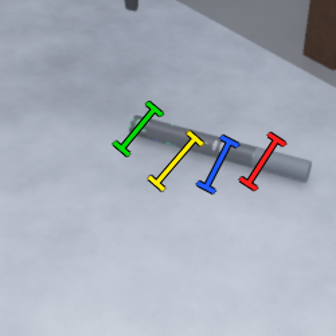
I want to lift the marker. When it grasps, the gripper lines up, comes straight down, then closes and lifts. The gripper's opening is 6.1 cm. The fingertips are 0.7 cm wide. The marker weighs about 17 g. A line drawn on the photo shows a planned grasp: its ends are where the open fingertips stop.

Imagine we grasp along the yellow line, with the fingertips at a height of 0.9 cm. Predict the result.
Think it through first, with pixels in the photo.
Open fingertips: (156, 183) and (195, 138)
Way in: a finger hits the marker at (198, 132).
Answer: A finger hits the marker on the way in.
